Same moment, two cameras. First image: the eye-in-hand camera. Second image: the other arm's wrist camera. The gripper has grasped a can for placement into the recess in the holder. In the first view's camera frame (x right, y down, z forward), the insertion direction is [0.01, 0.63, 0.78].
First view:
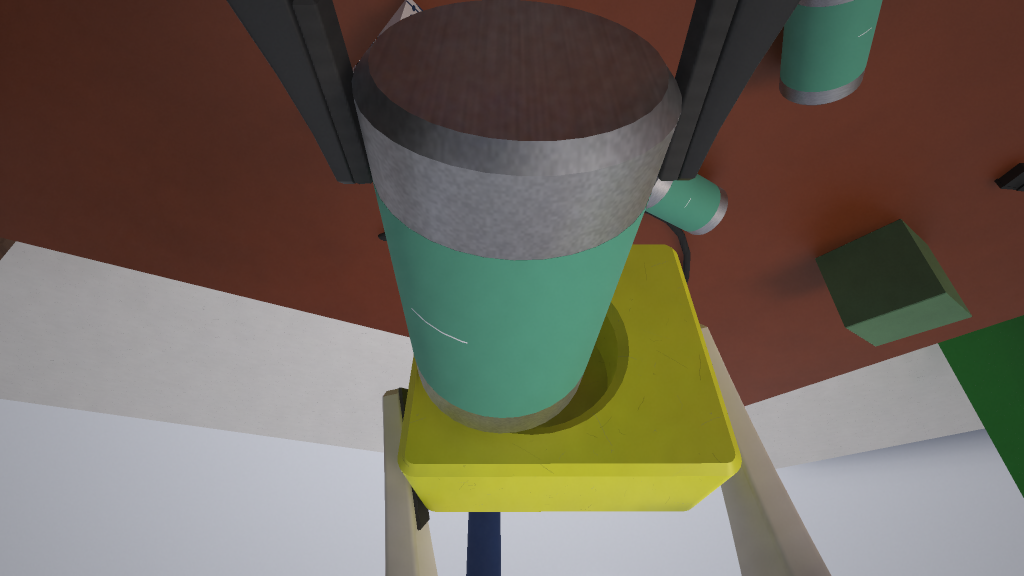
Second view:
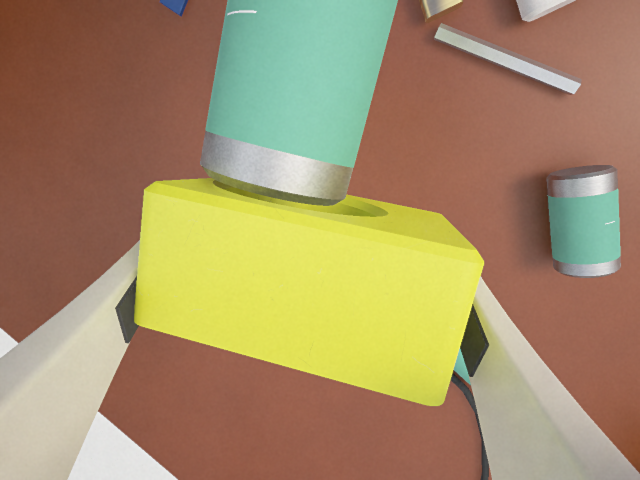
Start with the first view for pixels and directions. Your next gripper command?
Tilt the can's back end 3.6° left, pivoting on its leading end. Shift the can 6.2 mm right and 5.3 mm away from the camera. Then guide it straight in.
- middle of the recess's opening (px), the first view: [529, 337]
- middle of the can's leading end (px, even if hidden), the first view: [501, 356]
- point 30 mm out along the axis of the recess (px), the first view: [532, 242]
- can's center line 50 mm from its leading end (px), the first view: [513, 155]
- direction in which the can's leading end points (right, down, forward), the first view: [-0.05, 0.62, 0.78]
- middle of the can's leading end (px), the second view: [273, 187]
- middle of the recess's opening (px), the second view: [302, 195]
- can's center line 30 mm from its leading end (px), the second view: [302, 55]
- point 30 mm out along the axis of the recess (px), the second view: [324, 69]
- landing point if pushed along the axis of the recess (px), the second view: [272, 192]
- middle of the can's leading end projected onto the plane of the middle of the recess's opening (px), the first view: [501, 359]
